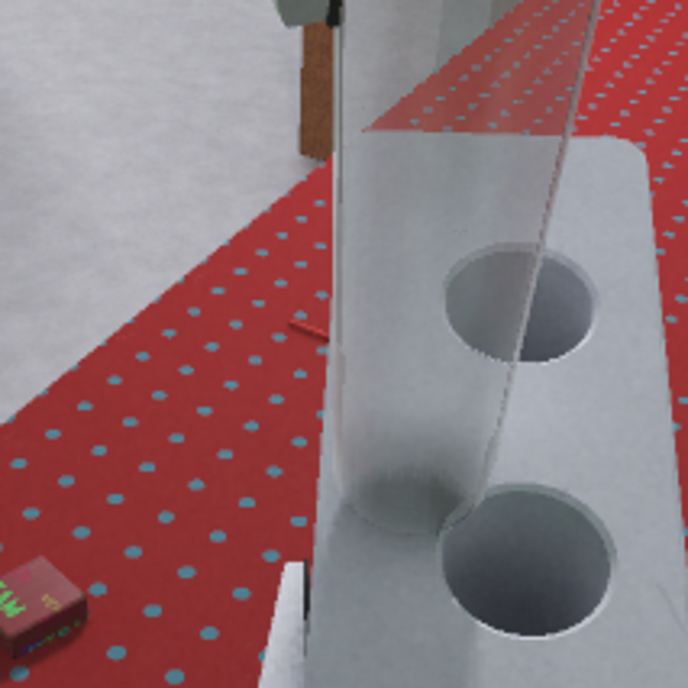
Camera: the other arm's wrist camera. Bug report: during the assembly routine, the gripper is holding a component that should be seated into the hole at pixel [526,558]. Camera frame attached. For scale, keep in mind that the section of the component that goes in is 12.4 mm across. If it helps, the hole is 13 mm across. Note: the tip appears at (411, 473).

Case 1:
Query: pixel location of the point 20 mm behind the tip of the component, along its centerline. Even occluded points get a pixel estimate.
(432, 290)
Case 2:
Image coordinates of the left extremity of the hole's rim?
(443, 542)
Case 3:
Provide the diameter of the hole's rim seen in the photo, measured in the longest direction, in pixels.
170
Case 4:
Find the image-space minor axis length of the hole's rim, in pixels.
143
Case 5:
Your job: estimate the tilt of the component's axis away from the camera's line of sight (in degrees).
35
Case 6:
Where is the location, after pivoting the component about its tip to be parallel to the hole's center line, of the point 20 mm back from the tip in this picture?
(430, 289)
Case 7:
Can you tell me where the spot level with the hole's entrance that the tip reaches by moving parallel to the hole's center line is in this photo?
(410, 480)
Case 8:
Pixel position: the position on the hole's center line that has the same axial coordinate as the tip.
(528, 551)
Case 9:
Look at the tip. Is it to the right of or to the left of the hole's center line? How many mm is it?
10.1 mm left
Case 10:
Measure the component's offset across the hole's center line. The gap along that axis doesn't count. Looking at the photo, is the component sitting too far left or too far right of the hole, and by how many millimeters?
Too far left, 10.1 mm
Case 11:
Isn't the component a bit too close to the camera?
No
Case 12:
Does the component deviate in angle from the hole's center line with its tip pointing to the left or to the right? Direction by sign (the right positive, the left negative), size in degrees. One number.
0
